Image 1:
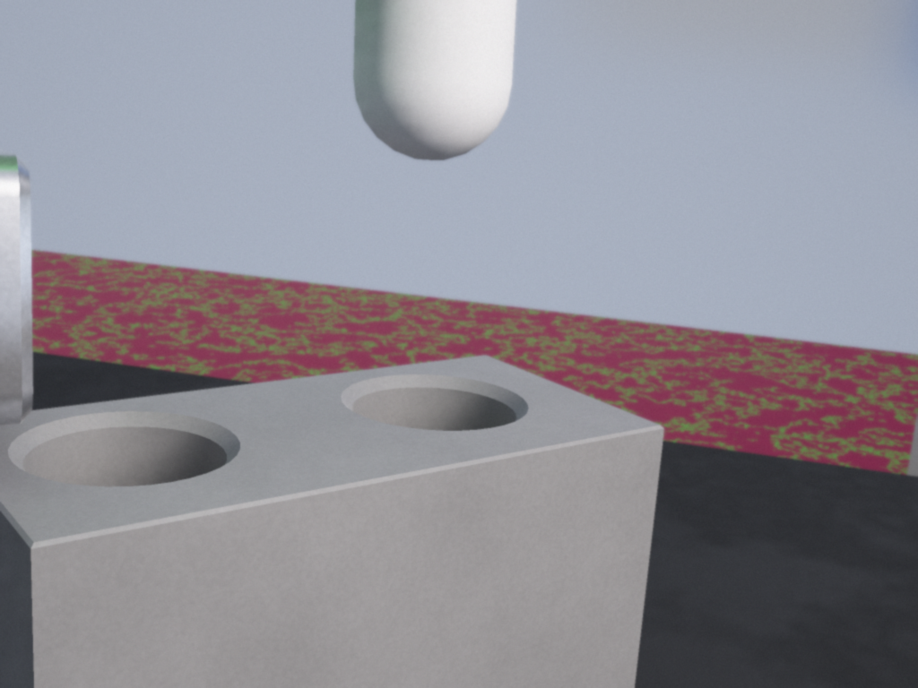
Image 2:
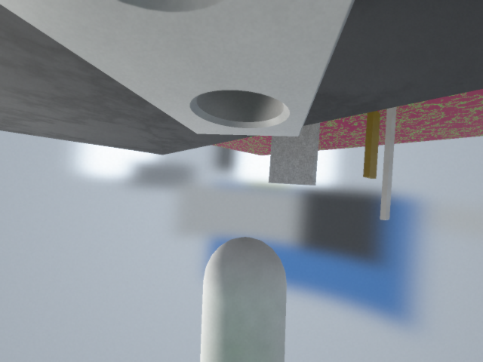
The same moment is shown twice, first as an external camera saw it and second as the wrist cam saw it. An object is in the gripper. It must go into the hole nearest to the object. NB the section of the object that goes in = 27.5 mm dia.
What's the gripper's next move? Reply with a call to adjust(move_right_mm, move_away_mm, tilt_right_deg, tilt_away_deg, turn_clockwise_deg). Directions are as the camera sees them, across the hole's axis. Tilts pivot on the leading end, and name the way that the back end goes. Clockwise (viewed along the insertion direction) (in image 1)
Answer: adjust(3.6, -4.3, 1, -2, 0)
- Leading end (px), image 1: (429, 159)
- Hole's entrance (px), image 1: (434, 400)
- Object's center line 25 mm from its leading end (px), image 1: (435, 12)
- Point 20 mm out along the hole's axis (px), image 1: (441, 292)
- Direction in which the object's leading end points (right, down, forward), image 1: [-0.04, 0.98, 0.21]
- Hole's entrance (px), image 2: (239, 113)
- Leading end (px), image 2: (246, 239)
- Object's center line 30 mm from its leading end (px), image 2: (243, 329)
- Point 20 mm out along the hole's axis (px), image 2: (235, 170)
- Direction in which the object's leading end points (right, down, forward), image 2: [0.03, -1.00, 0.02]
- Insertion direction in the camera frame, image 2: [0.08, -1.00, 0.02]
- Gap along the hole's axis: 42.8 mm
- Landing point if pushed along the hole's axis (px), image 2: (255, 113)
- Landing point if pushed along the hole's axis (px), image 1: (415, 392)
